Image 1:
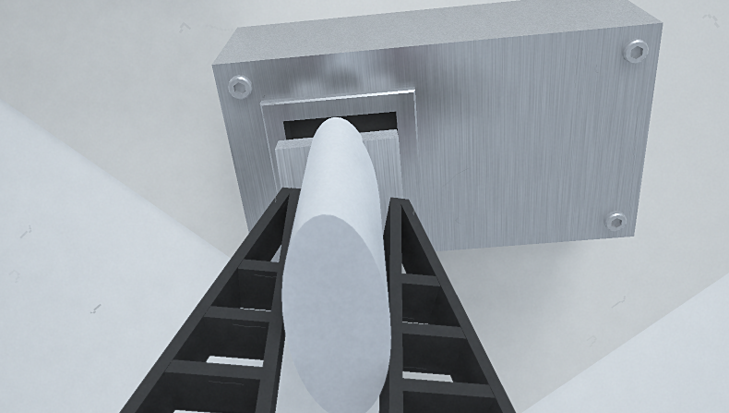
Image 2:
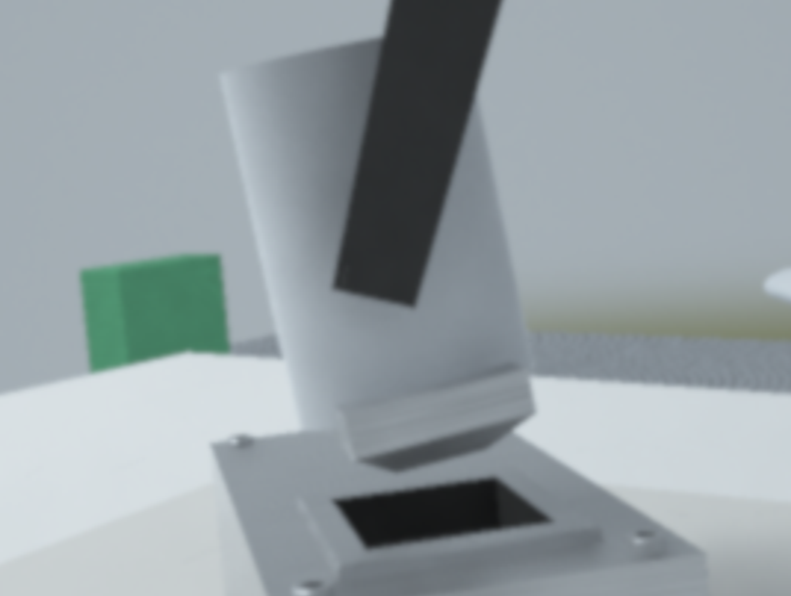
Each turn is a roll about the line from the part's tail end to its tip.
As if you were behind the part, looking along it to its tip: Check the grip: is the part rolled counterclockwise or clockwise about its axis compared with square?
counterclockwise

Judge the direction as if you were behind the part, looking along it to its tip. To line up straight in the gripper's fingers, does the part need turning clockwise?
yes

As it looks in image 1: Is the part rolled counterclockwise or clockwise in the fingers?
counterclockwise
